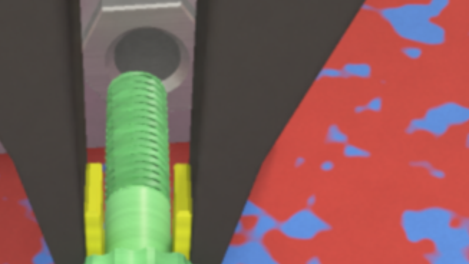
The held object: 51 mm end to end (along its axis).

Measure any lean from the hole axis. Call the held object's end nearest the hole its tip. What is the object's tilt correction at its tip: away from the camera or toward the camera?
The tip needs 1.7° away from the camera.
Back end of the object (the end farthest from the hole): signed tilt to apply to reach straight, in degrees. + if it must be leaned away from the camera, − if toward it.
-1.7°
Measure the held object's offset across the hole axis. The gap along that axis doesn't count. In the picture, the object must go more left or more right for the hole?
More right
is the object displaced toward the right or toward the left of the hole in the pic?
toward the left
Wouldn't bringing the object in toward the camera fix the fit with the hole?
No
